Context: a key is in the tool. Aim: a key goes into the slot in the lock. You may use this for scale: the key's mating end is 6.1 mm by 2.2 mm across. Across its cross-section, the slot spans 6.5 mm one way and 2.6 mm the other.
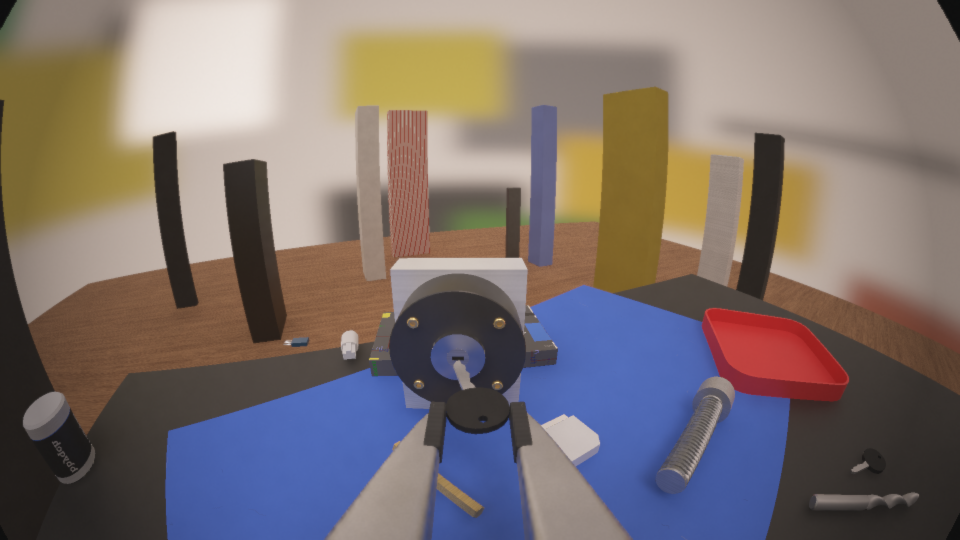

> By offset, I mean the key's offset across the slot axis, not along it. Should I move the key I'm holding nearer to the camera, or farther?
I should move it farther.
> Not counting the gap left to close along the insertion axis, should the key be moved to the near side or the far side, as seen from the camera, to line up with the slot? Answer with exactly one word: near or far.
far
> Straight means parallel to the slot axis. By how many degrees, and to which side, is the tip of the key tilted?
15° to the left
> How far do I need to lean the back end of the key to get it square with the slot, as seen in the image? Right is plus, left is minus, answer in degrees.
-15°
